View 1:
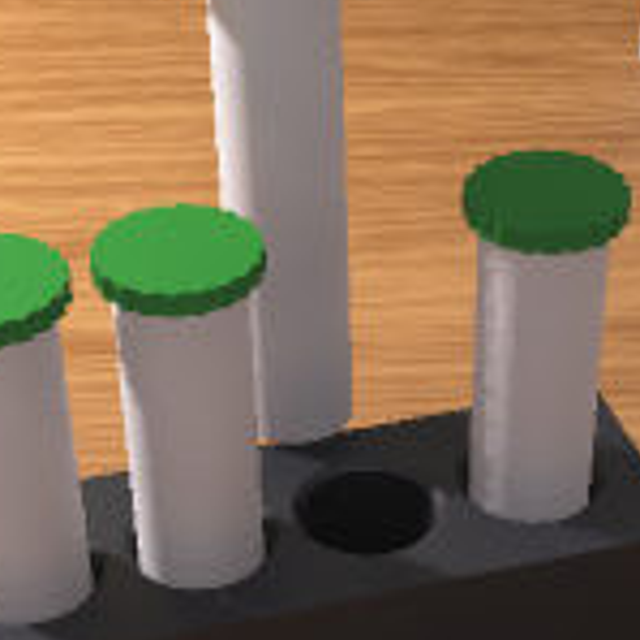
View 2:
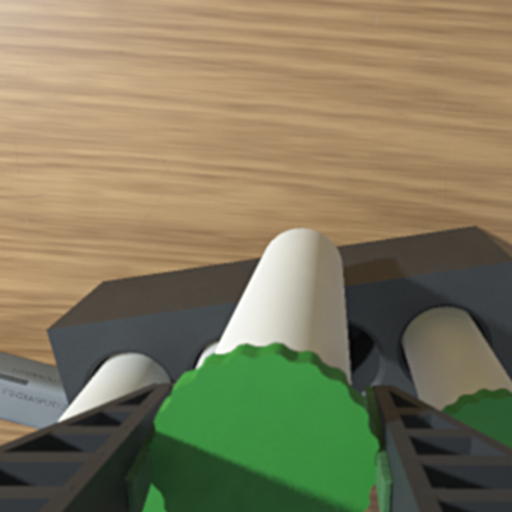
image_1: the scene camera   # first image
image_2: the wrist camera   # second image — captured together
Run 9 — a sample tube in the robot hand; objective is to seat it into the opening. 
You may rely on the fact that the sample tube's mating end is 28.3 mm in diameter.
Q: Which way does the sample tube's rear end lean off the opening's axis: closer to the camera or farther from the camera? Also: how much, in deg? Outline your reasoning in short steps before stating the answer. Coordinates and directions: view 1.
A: Tip at (295, 413)
50 mm back along its center line: (286, 230)
If it were straight, that would be at (289, 234)
The difference has a component of 4.4 px farther from the camera
At about 2.26 px/mm, that's 4.4 / 2.26 = 1.9 mm
Its rear end leans asin(1.9 / 50) = 2° that way, so its tip points closer to the camera
Answer: farther, 2°
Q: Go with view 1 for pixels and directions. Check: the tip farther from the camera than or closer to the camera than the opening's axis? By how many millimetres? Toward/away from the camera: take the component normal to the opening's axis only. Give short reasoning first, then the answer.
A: View 1: tip at (295, 413), opening at (368, 505)
View 2: tip at (302, 267), opening at (338, 364)
Let g be the gap along the axis, d the offset away from view 1's camera, and s the offset to the right in view 1
s ≈ -16.7 mm
In view 1 it looks 22.5 mm out along the axis: 0.78 g + 0.62 d + 0.02 s = 22.5
In view 2 it looks -34.4 mm out along the axis: 0.4 g - 0.91 d + 0.14 s = -34.4
Solving: g = 0.9 mm, d = 35.6 mm
Answer: farther, 35.6 mm
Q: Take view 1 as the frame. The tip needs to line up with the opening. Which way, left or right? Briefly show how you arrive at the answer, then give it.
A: Tip at (295, 413), opening at (368, 505)
Gap along the axis ≈ 0.7 mm
Pushed straight in, it lands at (295, 416)
Its miss has a component of 70.4 px left
Scale that way ≈ 4.2 px/mm
Offset = 70.4 / 4.2 = 16.8 mm
Answer: right
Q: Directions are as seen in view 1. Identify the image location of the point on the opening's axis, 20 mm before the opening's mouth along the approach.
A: (367, 435)
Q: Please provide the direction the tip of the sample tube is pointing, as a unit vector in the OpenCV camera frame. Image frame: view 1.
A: [0.02, 0.80, 0.61]
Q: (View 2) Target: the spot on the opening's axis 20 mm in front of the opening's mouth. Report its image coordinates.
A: (339, 387)
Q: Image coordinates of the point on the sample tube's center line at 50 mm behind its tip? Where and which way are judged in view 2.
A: (294, 306)
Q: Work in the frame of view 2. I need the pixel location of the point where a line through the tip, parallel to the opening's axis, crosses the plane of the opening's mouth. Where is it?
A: (302, 267)
